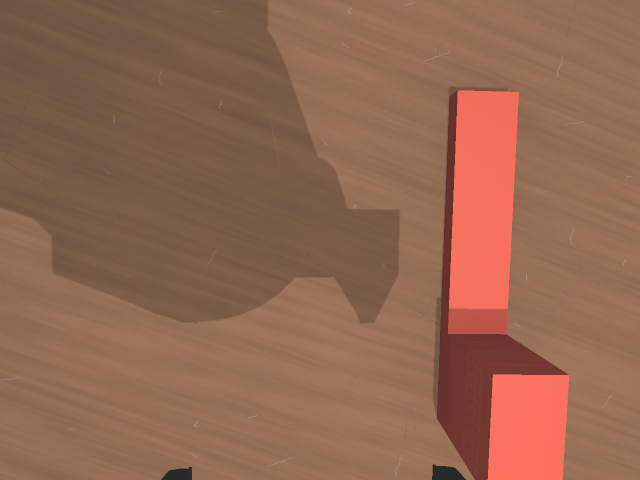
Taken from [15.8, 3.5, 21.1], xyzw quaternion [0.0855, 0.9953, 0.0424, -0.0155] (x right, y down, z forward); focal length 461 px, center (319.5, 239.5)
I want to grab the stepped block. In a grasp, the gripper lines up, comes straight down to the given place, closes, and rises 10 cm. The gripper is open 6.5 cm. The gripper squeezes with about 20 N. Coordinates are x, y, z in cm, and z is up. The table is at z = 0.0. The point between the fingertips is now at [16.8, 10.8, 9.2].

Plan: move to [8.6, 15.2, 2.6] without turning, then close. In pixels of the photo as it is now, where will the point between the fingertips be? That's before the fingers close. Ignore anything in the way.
[515, 444]

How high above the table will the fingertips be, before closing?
2.6 cm

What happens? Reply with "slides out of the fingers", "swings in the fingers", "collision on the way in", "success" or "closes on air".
success
